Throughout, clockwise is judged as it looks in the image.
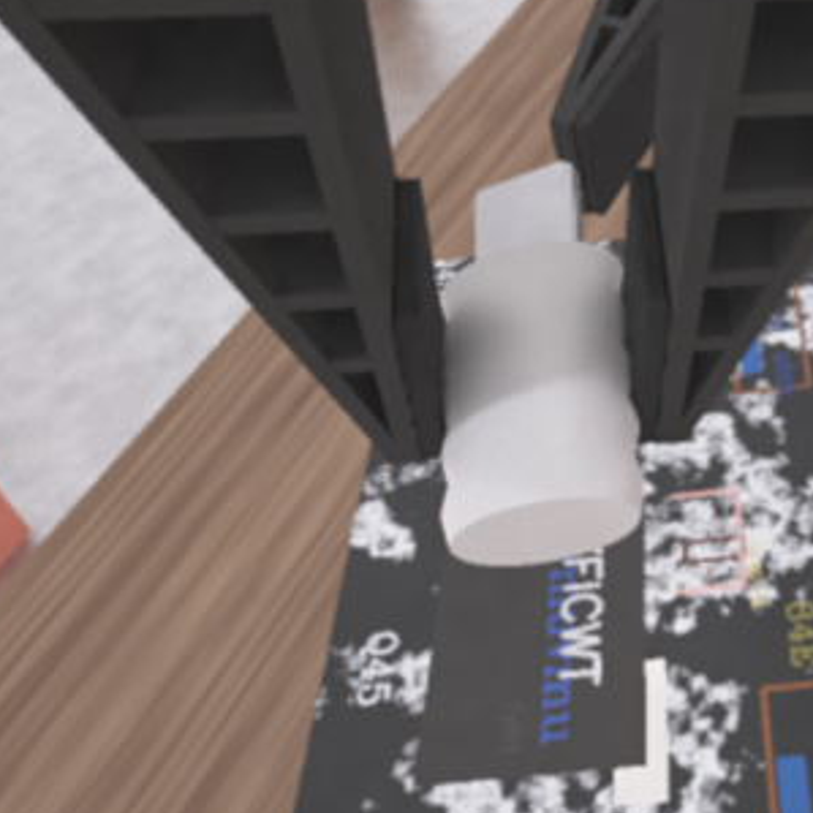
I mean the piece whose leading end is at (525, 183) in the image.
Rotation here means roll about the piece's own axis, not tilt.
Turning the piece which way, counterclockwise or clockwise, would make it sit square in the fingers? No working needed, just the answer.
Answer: Clockwise
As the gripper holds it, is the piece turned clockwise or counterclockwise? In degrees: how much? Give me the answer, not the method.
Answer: Counterclockwise, 27°
